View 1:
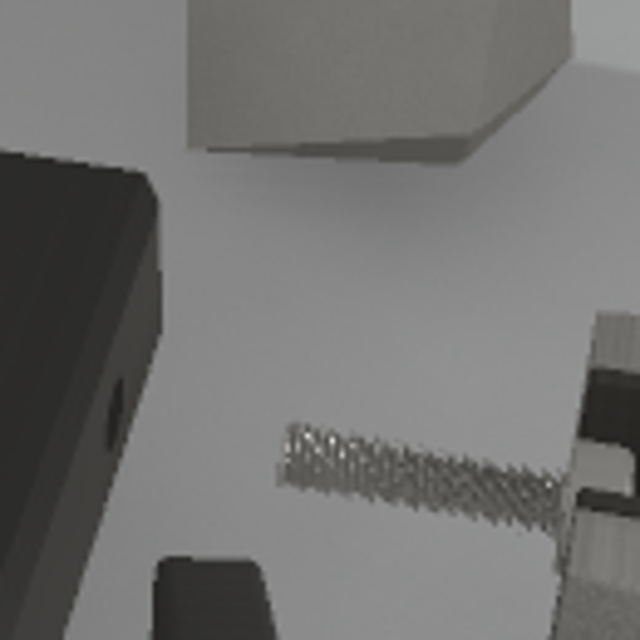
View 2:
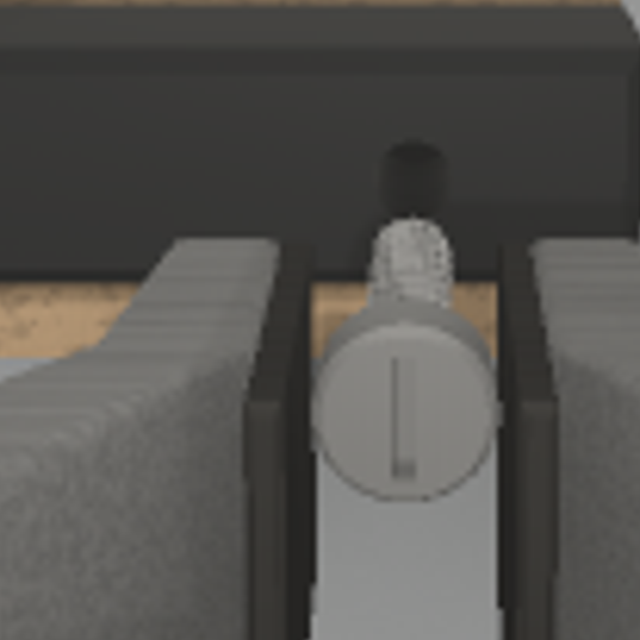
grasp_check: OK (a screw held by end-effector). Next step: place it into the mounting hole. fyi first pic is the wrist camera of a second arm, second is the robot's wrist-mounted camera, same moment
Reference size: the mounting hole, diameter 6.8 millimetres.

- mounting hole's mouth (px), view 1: (115, 414)
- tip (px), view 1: (284, 453)
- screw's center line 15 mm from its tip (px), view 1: (457, 486)
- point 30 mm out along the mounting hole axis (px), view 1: (458, 474)
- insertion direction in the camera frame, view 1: [-0.97, -0.14, 0.20]
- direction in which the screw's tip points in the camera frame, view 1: [-0.97, -0.15, 0.21]
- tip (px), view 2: (411, 253)
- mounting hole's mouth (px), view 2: (413, 180)
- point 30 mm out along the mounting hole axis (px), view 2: (411, 311)
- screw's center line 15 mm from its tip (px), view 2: (408, 329)
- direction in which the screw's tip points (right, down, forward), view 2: [0.01, -0.18, 0.98]
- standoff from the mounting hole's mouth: 15.1 mm
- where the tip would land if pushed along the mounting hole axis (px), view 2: (412, 193)
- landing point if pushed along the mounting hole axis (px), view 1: (115, 423)
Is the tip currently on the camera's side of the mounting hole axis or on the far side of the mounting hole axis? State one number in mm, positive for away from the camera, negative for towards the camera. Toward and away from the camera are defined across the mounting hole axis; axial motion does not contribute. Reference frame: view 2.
1.1
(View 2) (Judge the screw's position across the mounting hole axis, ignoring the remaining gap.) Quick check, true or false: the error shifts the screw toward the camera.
False
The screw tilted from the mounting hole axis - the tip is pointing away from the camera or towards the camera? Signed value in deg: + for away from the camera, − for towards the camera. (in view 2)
0
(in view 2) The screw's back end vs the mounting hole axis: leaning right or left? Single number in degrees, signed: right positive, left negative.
0
